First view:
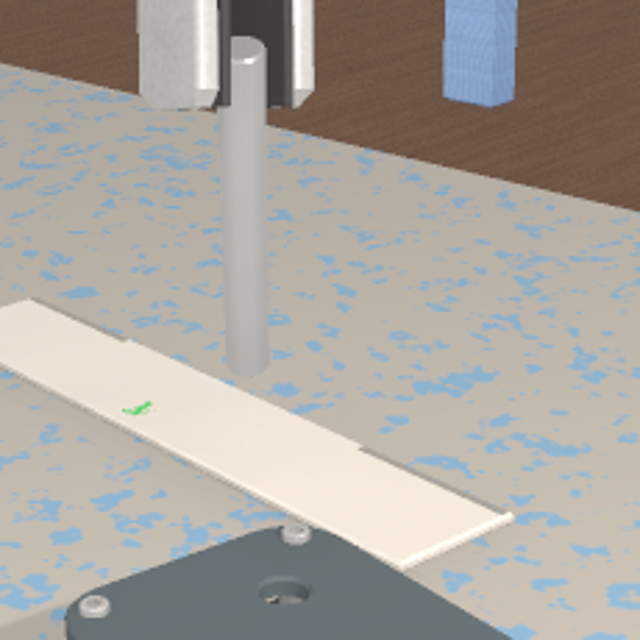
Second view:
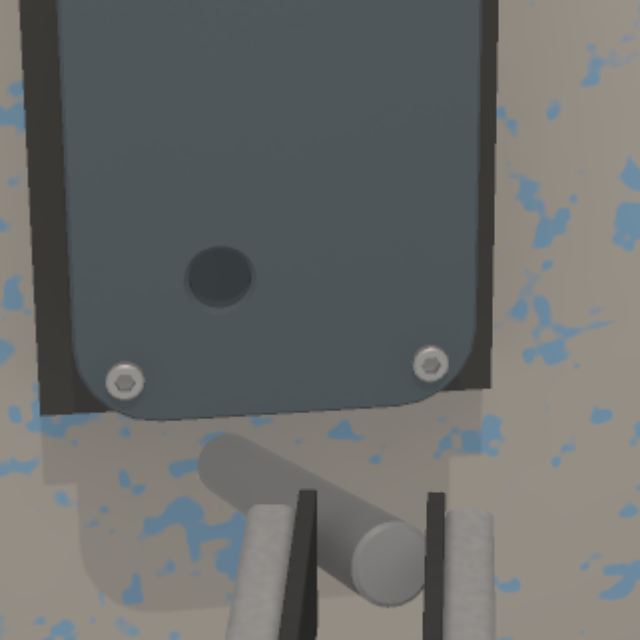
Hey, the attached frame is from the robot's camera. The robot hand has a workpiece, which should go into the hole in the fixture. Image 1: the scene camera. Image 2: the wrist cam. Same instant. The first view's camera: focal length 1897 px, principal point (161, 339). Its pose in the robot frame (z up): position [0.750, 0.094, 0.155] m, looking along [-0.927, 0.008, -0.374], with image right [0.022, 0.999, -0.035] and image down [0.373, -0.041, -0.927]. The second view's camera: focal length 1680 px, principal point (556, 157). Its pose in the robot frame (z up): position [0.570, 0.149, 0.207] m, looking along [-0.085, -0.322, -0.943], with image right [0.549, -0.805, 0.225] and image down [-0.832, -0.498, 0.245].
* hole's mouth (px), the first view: (283, 589)
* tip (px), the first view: (247, 364)
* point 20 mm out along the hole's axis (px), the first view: (282, 457)
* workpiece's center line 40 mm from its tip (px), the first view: (241, 115)
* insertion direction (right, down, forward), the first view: [0.03, 0.93, 0.37]
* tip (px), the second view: (227, 463)
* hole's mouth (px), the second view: (220, 280)
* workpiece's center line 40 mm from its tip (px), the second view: (352, 539)
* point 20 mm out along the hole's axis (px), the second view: (227, 343)
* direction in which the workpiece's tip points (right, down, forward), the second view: [-0.41, 0.03, 0.91]
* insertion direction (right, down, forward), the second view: [-0.22, -0.25, 0.94]
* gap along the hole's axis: 30.6 mm
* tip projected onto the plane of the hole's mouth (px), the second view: (216, 350)
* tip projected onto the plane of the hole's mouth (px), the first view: (251, 565)

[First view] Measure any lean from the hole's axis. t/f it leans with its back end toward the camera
true

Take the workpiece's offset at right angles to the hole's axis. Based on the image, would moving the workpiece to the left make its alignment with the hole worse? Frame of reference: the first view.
Yes

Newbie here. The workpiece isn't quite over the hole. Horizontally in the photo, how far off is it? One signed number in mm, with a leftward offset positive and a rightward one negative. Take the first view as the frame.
+4.4 mm

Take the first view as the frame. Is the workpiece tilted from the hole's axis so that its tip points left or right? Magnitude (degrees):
0°

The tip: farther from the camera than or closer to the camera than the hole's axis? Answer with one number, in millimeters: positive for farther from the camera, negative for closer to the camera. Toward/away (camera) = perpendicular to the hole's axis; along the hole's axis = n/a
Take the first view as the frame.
7.0

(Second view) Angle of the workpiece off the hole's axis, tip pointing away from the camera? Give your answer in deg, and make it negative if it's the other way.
15

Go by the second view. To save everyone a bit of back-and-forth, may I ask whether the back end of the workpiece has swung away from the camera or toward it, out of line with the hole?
Toward
